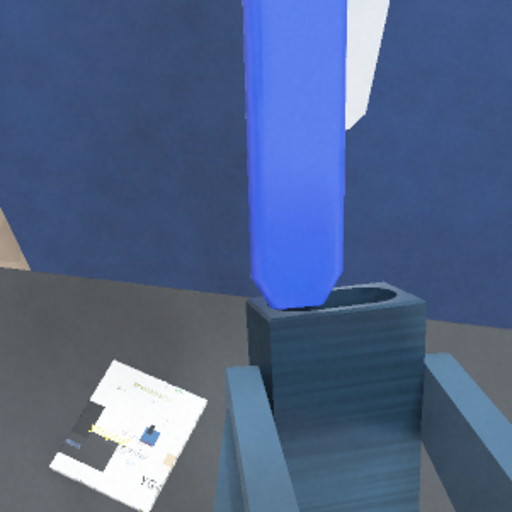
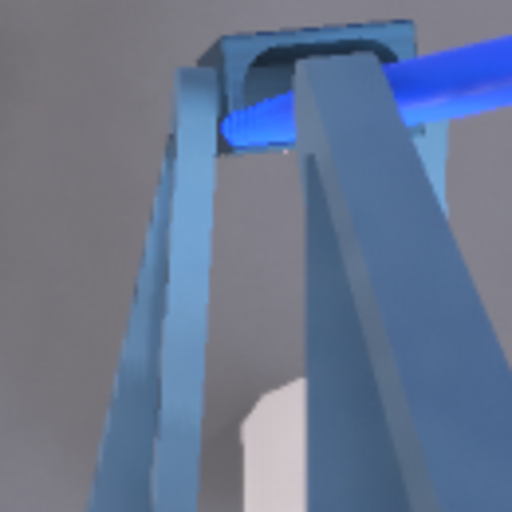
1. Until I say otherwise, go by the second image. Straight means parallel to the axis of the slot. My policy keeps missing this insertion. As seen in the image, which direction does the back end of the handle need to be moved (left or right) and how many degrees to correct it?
Left, 1.5 degrees

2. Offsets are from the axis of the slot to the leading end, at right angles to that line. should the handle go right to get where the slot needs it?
yes

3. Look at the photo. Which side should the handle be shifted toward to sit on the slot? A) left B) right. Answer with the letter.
B

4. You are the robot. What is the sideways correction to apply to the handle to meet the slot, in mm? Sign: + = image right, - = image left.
+6 mm

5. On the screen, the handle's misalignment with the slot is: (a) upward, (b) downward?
(b) downward

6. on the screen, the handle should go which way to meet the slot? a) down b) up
b

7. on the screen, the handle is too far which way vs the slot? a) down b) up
a
